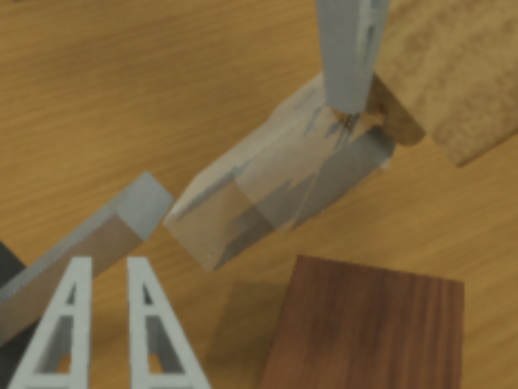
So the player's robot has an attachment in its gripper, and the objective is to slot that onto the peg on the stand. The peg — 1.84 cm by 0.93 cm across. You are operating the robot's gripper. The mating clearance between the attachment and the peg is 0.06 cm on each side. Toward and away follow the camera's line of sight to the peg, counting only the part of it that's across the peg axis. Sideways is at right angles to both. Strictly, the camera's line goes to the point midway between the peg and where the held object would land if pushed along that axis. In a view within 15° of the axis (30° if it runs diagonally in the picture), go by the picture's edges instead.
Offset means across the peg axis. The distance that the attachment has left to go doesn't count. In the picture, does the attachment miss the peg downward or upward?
It misses downward in the picture.
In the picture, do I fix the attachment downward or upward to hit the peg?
Fix it upward in the picture.
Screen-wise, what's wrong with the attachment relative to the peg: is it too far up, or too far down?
It's too far down on the screen.
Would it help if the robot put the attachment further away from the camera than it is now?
No
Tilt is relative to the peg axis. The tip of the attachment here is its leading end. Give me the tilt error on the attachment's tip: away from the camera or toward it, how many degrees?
Toward the camera, 3°
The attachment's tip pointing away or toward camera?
toward
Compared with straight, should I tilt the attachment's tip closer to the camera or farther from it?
Farther from the camera.
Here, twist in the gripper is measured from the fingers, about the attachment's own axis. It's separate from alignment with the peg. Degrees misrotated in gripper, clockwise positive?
-27°
